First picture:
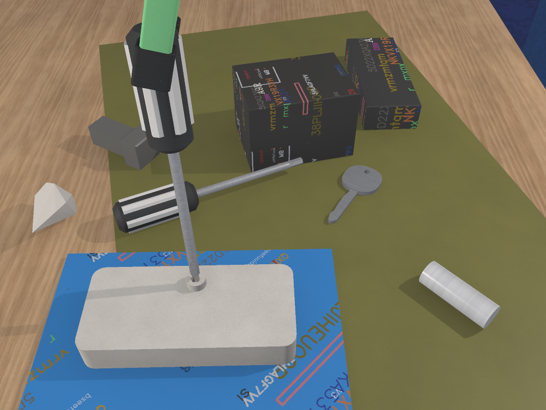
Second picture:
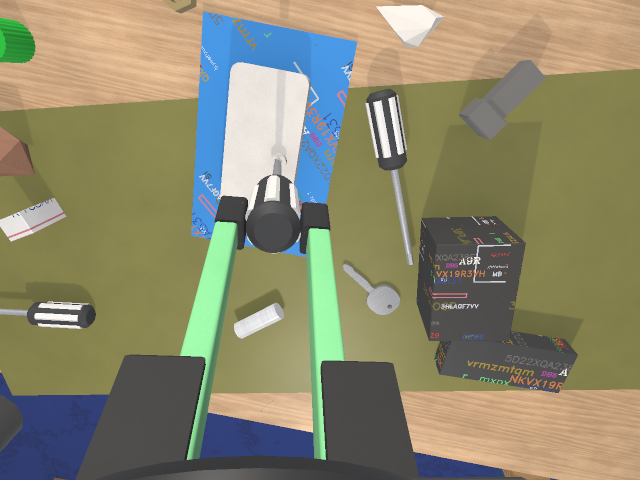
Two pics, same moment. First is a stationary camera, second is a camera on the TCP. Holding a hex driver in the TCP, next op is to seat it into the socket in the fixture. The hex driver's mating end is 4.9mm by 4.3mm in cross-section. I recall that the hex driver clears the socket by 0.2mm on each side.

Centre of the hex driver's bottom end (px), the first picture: [195, 273]
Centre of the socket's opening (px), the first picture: [195, 278]
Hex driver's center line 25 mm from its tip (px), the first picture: [188, 236]
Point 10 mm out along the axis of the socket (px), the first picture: [193, 265]
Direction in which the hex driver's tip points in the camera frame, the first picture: [0.04, 0.80, 0.60]
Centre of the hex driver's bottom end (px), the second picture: [277, 163]
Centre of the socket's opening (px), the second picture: [278, 162]
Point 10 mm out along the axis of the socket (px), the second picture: [275, 165]
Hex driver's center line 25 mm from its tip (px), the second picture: [277, 171]
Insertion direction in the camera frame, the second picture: [0.05, -0.38, 0.92]
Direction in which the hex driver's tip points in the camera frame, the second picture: [-0.09, -0.37, 0.92]
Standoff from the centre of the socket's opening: 3.3 mm
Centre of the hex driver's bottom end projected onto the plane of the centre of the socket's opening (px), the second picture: [278, 162]
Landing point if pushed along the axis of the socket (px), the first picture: [195, 277]
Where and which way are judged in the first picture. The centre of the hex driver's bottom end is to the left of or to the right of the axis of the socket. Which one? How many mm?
0.0 mm
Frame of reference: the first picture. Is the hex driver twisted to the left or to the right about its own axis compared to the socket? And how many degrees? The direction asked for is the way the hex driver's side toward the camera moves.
Hard to tell from this view: probably between 10° left and 21° right. I'd look again from closer, or from another side.
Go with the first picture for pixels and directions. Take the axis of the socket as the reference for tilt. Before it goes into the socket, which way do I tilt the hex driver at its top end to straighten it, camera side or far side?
Camera side
